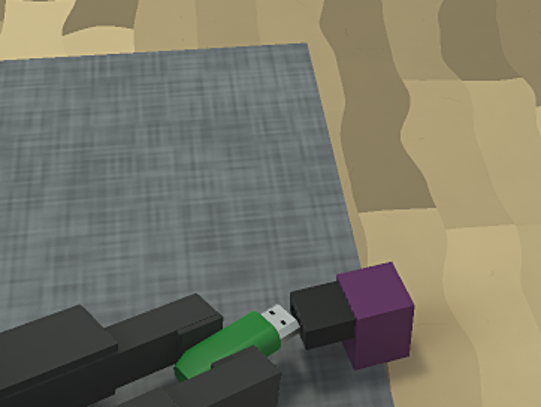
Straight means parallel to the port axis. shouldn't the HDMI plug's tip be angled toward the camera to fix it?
yes
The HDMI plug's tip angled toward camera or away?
away
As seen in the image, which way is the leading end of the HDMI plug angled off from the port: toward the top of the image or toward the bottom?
top
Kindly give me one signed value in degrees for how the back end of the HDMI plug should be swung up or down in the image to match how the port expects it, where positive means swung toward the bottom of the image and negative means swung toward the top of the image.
-17°
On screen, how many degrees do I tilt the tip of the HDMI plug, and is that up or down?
17°, down
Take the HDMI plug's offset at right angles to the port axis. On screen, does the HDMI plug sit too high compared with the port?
Yes
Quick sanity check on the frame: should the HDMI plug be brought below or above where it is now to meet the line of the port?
Below
